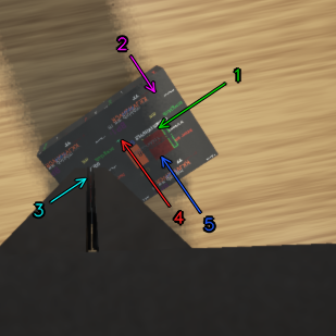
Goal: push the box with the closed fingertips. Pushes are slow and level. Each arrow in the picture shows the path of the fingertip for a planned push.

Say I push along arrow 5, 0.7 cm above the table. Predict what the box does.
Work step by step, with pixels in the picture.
The push goes from (200, 212) to (162, 157).
In the picture, it goes mostly up.
The center of mass is at (126, 150).
The push's line passes right of the center of mass.
Pushing up, right of the center of mass, turns it counterclockwise.
Answer: It slides, and turns counterclockwise by about 15° (seen from above).
